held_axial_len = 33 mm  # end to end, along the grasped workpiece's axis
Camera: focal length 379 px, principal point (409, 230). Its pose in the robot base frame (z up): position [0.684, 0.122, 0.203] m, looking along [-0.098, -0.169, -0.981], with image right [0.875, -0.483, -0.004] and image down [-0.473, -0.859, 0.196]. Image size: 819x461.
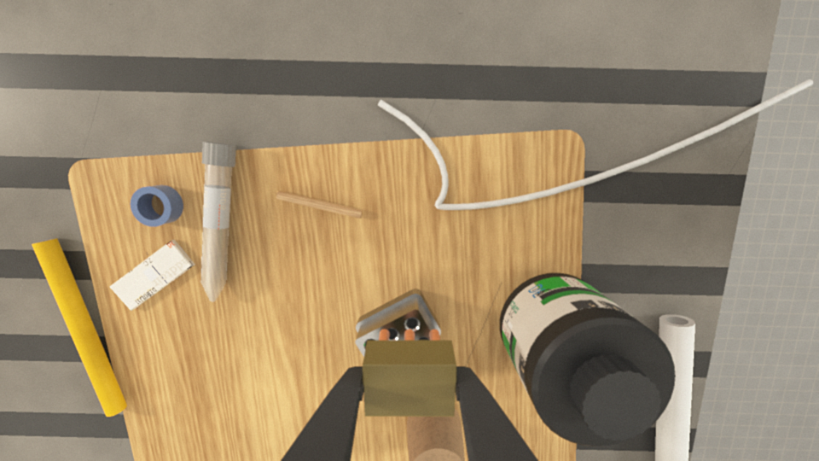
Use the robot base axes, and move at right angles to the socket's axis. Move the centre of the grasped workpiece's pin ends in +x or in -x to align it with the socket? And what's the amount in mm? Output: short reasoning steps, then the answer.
Move right ≈ -6.1 mm, along [0.85, -0.52, 0.00]
Move away from the camera ≈ 4.9 mm, along [-0.52, -0.85, 0.00]
x: -6.1 × 0.85 + 4.9 × -0.52 = -7.7 mm
=> -x, 7.7 mm
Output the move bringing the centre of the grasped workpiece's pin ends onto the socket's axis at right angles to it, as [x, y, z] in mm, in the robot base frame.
[-7.7, -1.1, 0.0]
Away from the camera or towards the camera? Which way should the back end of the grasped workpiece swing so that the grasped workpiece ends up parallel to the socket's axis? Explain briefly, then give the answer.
If it were straight, the grasped workpiece would be seen about 28° from end-on
It's seen about 34° from end-on
Its back end leans 34 - 28 = 6° away from the camera, so its leading end points towards the camera
=> towards
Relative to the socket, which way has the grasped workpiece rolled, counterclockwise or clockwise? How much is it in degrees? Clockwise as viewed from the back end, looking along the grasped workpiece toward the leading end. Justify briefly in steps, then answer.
Across its leading end, its midline runs from (381, 344) to (437, 344)
Matched to the socket, that would run from (385, 356) to (434, 332)
So it's rolled about 29° clockwise
=> clockwise, 29°
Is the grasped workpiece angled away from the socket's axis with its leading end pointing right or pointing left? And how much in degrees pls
0°
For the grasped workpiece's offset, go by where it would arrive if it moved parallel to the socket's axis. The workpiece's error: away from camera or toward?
Toward the camera.
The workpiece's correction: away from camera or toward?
Away from the camera.
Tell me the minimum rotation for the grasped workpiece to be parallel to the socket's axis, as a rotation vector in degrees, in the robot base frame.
[-5, 2, 0]
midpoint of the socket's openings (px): (397, 344)
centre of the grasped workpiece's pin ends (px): (409, 344)
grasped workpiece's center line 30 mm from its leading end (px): (409, 386)
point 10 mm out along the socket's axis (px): (396, 354)
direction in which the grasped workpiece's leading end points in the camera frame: [0.00, -0.29, 0.96]
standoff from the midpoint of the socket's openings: 8.6 mm
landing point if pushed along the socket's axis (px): (409, 336)
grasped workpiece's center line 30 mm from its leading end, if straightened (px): (409, 380)
